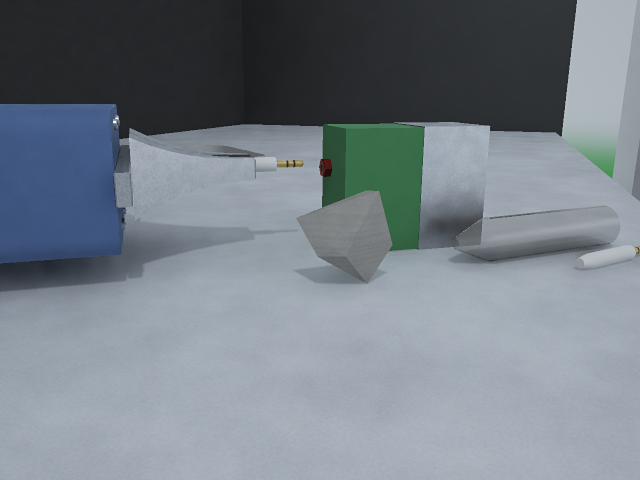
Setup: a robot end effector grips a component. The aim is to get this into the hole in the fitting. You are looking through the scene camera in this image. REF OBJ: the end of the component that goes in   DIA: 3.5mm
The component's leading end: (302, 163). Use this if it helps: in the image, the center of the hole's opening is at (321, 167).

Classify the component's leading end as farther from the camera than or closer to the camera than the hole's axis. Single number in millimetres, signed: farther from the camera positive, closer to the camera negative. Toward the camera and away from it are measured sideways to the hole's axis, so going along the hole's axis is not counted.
1.0

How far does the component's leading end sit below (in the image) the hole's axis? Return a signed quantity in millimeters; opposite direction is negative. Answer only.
-2.6

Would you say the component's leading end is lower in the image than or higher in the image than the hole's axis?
Higher

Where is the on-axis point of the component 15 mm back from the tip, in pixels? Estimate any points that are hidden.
(273, 164)

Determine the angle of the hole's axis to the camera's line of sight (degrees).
72

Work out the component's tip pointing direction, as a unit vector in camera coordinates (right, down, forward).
[0.96, -0.06, 0.26]

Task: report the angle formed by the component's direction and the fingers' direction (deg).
2

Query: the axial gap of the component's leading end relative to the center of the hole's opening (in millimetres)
9.7

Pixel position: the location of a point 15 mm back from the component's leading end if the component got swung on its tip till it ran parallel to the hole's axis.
(273, 164)

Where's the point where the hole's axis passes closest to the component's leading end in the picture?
(303, 168)

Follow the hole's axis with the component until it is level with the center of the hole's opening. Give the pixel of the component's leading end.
(320, 162)

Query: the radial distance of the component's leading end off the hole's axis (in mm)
2.8
